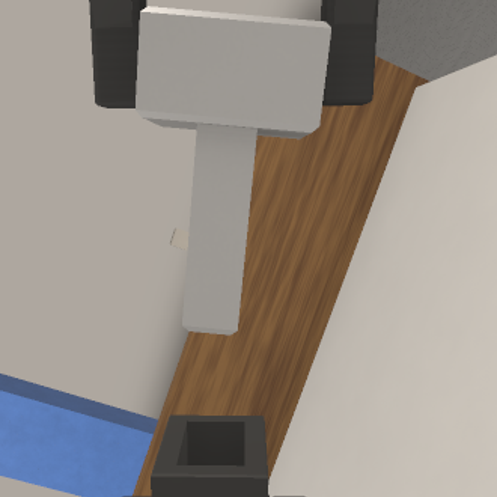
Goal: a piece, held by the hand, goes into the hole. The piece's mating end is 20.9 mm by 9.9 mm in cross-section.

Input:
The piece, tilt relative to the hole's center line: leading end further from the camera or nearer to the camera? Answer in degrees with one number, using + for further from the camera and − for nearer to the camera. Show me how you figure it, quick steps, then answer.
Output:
Leading end at (211, 322)
50 mm back along its center line: (236, 38)
If it were straight, that would be at (209, 37)
The difference has a component of 0.2 px nearer to the camera
At about 1.02 px/mm, that's 0.2 / 1.02 = 0.2 mm
Its back end leans asin(0.2 / 50) = 0° that way
=> 0
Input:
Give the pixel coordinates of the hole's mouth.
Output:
(213, 441)
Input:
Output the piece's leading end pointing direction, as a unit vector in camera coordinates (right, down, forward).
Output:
[-0.09, 0.95, 0.29]
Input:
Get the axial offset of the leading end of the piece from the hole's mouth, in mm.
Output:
25.3 mm
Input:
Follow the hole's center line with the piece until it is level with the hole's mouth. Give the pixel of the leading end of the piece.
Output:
(212, 444)
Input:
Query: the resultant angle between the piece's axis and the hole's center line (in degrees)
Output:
5 degrees
